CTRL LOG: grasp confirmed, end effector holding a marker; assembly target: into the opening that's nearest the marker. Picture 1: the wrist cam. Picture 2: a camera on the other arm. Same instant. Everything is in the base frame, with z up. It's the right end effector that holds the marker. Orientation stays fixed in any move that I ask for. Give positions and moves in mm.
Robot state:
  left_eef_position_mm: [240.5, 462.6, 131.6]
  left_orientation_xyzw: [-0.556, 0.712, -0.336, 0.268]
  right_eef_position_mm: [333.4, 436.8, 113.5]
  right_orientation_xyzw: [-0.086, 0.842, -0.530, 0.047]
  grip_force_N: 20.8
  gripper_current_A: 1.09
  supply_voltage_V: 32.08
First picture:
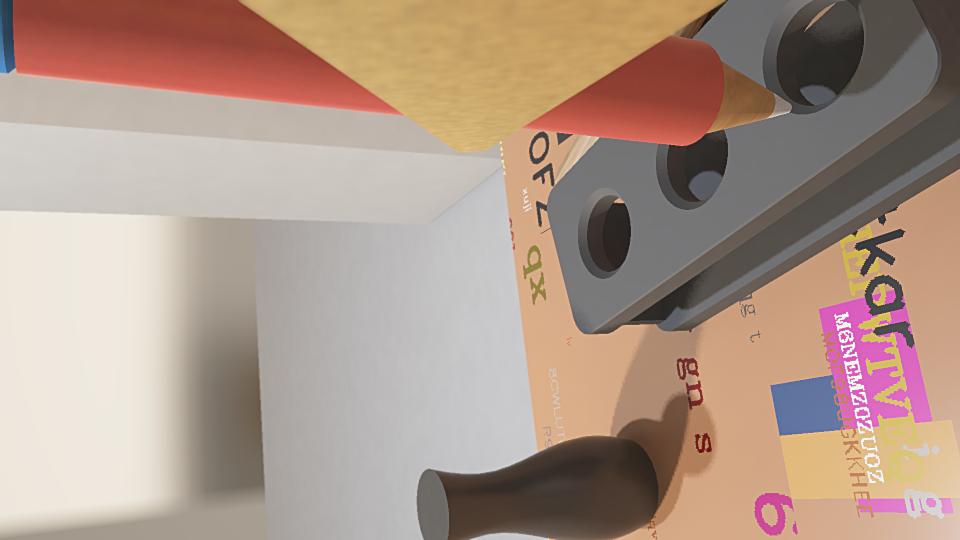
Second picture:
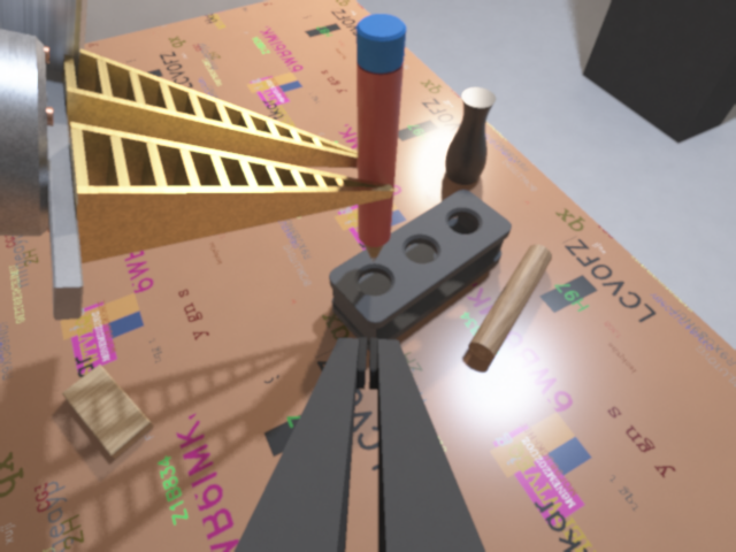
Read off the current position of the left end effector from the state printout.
[240.5, 462.6, 131.6]
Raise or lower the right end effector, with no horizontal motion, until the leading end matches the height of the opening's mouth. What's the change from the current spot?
[0.0, 0.0, -3.5]
